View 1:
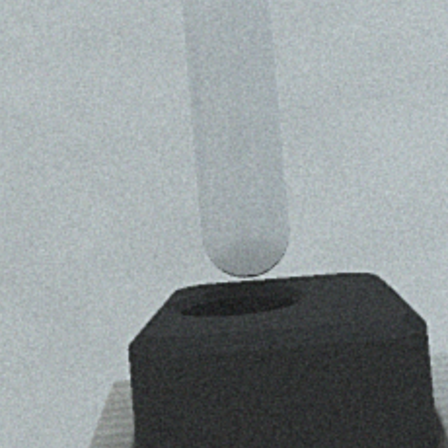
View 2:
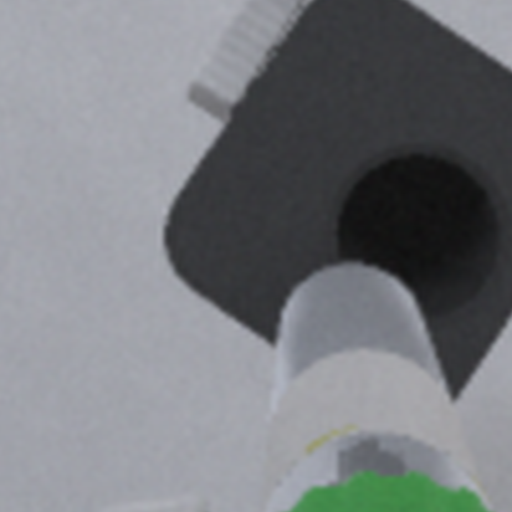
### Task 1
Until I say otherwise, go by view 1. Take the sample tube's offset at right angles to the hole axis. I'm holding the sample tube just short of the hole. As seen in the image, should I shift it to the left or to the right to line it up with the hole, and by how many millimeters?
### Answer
To the left, 2.3 mm
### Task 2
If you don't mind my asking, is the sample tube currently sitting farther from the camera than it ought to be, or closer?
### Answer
farther
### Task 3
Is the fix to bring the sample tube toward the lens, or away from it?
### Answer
Toward the lens, 13.3 mm.
